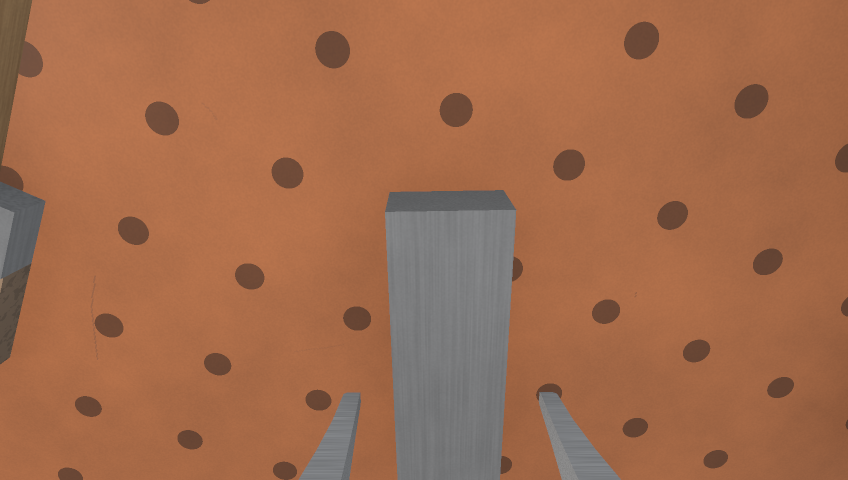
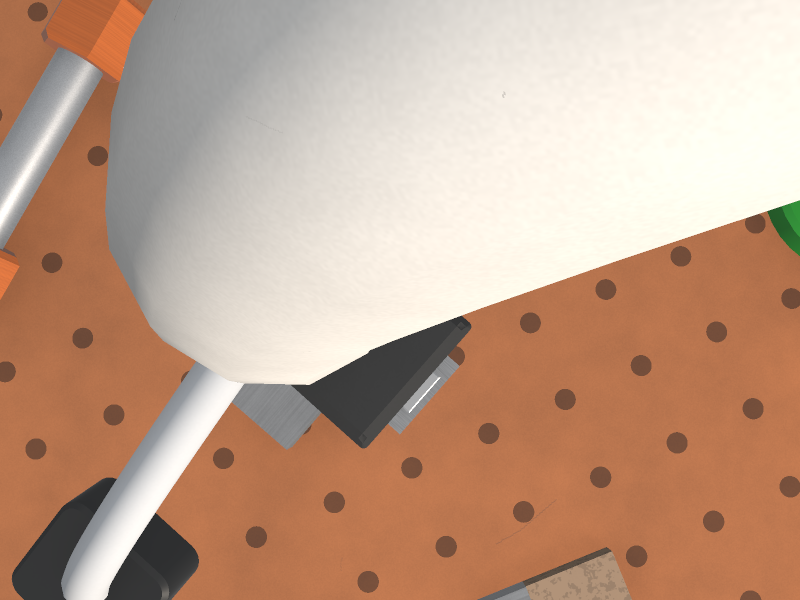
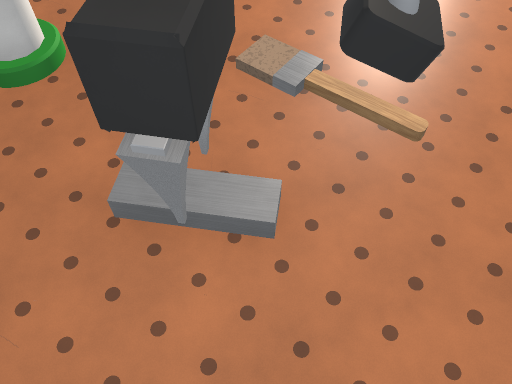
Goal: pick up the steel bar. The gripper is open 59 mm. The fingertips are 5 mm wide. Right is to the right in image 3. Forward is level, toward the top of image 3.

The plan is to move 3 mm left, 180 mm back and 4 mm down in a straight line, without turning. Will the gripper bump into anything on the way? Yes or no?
Yes
